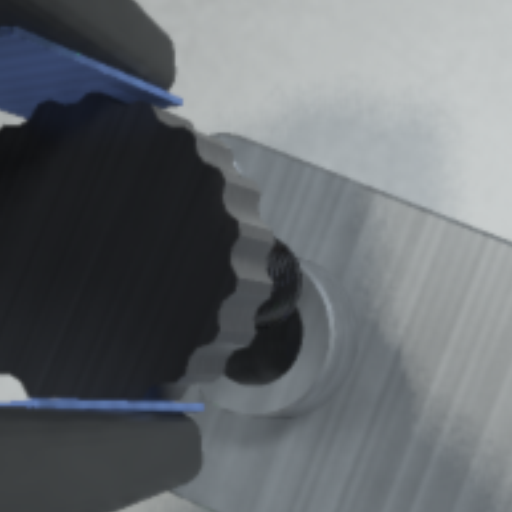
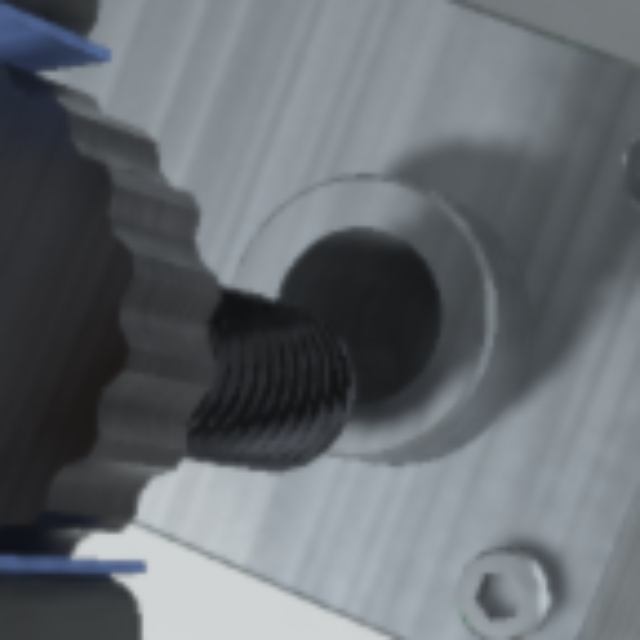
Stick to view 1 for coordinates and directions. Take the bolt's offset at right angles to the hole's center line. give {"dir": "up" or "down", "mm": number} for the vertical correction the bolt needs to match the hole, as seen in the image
{"dir": "down", "mm": 5.1}
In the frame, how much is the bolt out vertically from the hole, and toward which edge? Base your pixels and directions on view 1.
5.1 mm, toward the top edge
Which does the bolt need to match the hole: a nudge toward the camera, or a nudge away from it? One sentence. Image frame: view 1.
It needs a nudge away from the camera.
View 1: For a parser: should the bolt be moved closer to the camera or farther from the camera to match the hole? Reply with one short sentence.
It should be moved farther from the camera.
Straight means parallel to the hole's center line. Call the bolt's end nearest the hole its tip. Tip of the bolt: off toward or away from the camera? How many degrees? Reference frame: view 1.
Away, 5°
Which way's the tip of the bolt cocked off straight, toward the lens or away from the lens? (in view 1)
Away
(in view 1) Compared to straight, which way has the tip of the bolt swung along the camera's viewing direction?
Away from the camera
